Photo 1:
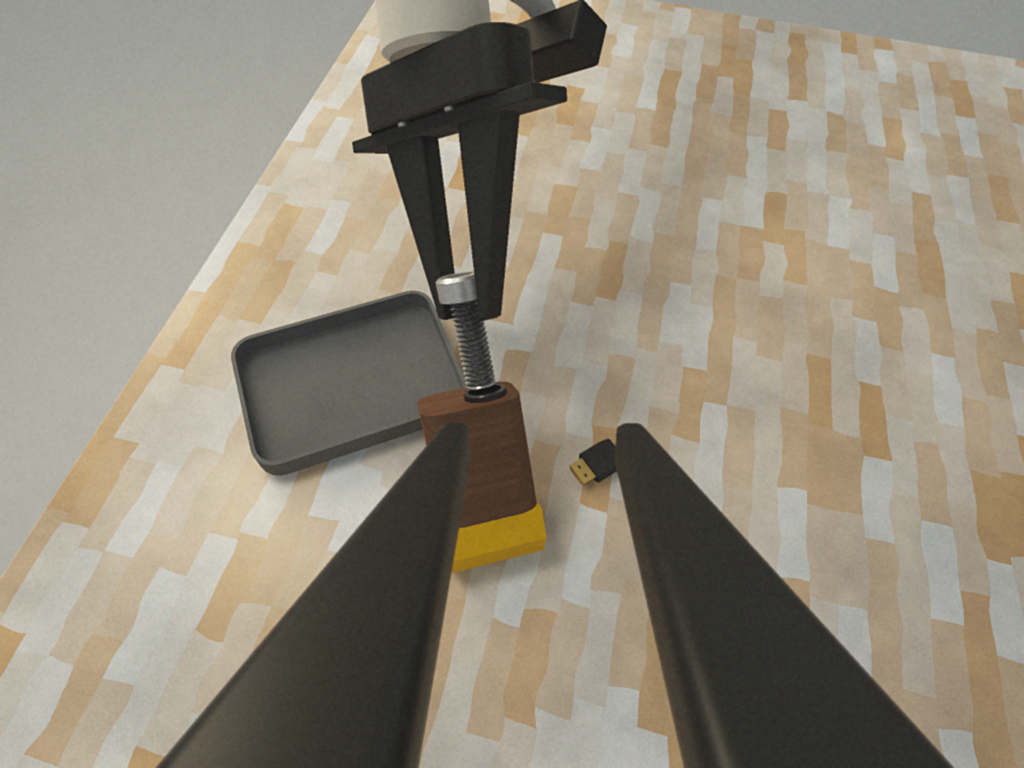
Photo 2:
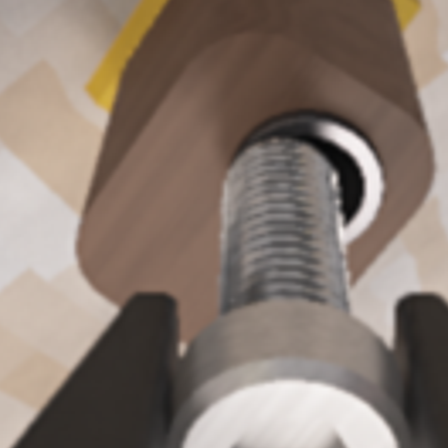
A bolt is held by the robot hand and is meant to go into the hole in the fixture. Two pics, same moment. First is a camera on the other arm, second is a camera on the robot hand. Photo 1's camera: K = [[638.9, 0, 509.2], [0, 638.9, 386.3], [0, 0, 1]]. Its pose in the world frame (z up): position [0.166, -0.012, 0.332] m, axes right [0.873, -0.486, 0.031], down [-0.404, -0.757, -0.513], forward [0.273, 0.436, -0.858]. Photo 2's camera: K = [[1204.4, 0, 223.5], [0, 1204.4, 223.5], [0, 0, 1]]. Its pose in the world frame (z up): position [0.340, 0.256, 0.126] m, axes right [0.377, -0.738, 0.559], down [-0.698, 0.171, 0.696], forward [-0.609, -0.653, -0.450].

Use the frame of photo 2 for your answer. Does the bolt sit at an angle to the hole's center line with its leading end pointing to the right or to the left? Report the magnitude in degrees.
0°
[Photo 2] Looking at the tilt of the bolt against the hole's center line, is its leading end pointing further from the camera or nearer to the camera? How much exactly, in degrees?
Nearer, 2°
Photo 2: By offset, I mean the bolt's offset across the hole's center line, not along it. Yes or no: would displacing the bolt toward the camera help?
No
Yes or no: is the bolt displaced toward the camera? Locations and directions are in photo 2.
Yes
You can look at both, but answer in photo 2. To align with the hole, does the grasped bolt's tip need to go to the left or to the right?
Right
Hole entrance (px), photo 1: x=484, y=389
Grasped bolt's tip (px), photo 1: x=481, y=385
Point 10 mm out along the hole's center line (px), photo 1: x=481, y=371
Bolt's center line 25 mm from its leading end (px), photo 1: x=472, y=338
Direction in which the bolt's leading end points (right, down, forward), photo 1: [0.17, 0.94, 0.30]
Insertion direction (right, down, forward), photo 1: [0.15, 0.95, 0.27]
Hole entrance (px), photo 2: x=305, y=189
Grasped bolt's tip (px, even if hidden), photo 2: x=280, y=186
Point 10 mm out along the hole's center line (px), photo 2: x=307, y=224
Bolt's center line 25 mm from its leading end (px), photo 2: x=283, y=286
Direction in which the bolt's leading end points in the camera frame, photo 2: [0.02, -0.52, 0.86]
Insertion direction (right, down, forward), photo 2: [0.03, -0.49, 0.87]
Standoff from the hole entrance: 0.18 cm
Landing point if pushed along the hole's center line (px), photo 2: x=280, y=180
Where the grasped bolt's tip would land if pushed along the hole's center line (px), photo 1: x=481, y=388
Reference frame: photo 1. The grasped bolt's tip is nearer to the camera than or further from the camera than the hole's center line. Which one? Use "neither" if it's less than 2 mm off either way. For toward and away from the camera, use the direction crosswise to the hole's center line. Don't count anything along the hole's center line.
Further
